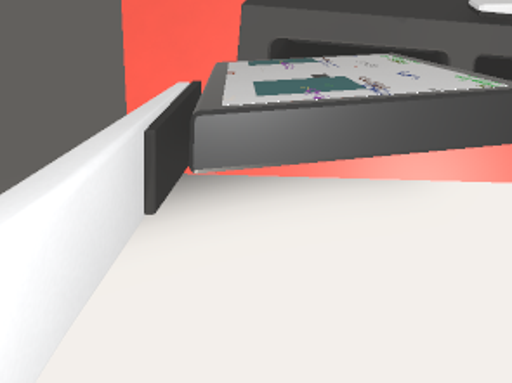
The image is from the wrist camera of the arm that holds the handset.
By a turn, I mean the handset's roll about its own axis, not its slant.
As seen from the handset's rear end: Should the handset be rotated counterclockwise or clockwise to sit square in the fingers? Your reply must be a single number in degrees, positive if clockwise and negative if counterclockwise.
1.7
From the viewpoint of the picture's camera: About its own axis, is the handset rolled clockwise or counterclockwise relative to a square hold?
Counterclockwise
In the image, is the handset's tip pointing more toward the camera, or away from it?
Away
